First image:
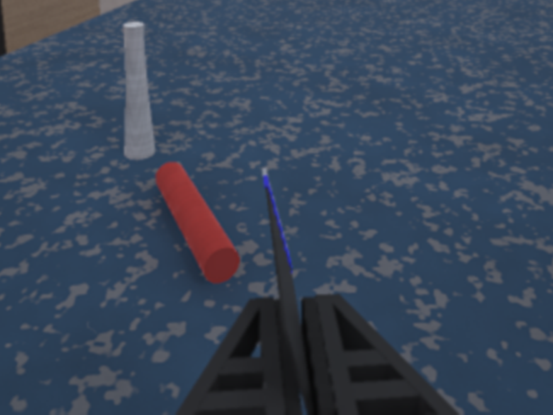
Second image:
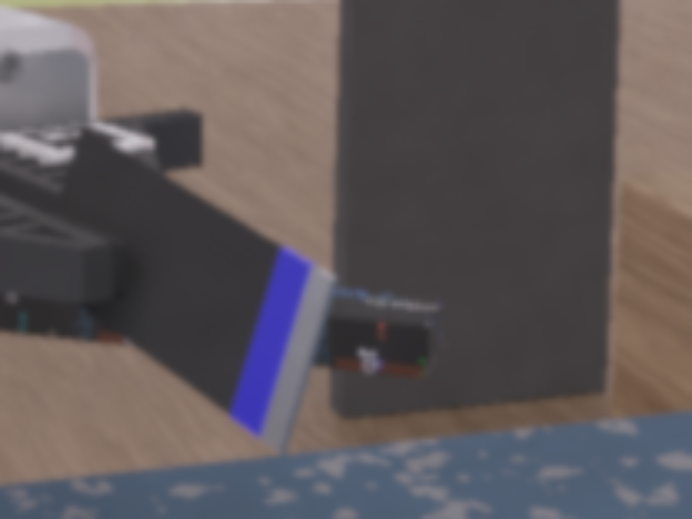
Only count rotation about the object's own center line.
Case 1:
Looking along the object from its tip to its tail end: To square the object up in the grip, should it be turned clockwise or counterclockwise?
Counterclockwise
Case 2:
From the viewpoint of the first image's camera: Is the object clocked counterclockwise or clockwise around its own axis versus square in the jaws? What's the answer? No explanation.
Counterclockwise
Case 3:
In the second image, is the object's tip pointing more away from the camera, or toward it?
Toward
